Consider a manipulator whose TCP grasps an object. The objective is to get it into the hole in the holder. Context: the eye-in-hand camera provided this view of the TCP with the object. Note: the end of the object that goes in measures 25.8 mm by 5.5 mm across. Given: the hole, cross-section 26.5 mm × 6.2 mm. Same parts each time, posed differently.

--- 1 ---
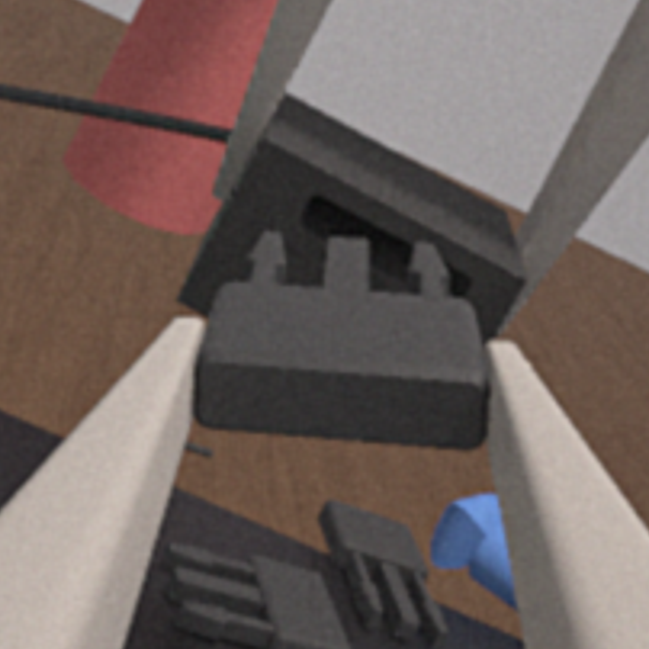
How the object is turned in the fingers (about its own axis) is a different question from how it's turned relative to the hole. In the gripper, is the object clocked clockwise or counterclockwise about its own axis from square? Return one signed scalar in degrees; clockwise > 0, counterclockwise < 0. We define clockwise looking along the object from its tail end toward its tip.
0

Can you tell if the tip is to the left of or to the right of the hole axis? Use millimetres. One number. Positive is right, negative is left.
-5

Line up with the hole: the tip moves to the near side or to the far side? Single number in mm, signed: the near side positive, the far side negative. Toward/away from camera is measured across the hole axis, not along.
-3

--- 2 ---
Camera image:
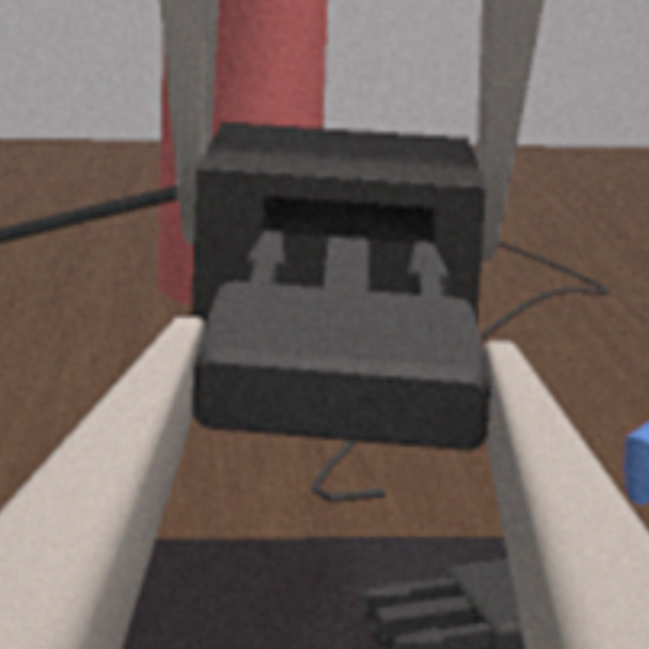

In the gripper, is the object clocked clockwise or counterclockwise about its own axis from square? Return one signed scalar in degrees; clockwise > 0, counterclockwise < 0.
0

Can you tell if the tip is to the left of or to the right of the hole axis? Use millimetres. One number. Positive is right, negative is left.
0

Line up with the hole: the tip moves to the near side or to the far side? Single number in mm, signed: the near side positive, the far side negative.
0
